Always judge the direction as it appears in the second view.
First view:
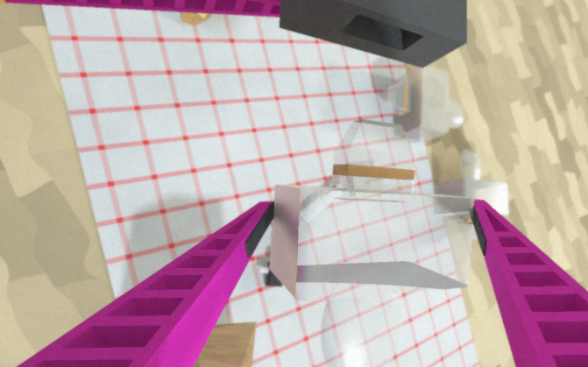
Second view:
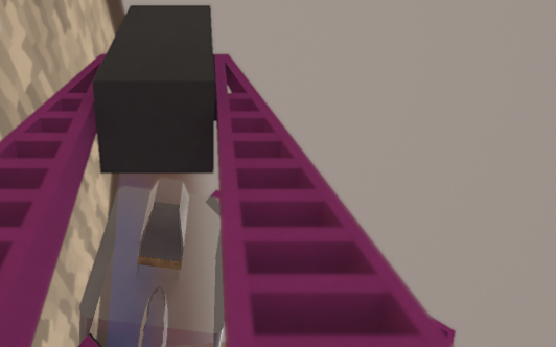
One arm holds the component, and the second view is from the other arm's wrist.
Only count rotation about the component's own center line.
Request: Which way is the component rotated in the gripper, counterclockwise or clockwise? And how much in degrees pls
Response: counterclockwise, 29°
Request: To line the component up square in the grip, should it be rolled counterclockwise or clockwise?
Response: clockwise
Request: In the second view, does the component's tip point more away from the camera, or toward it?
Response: toward
